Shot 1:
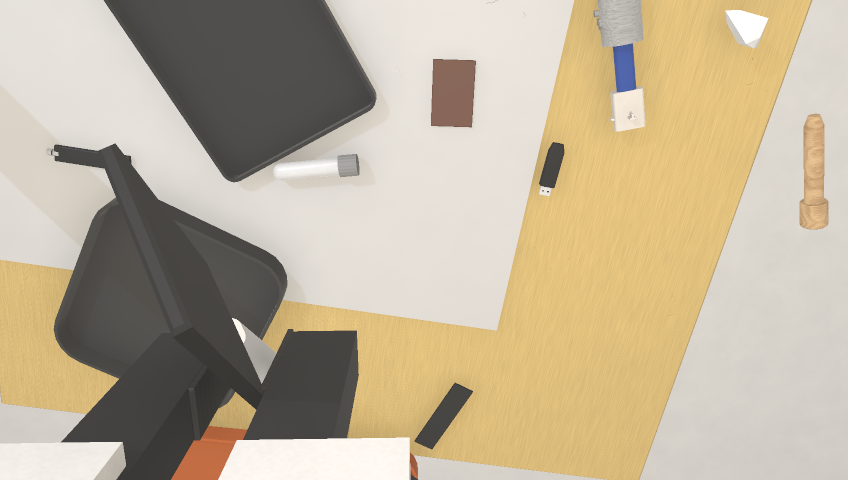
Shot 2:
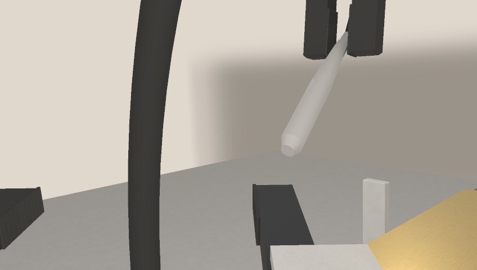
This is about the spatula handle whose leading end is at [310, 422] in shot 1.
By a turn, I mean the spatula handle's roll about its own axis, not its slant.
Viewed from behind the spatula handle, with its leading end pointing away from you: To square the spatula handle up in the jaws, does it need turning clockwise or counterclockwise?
clockwise
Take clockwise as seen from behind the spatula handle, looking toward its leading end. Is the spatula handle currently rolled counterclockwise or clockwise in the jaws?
counterclockwise
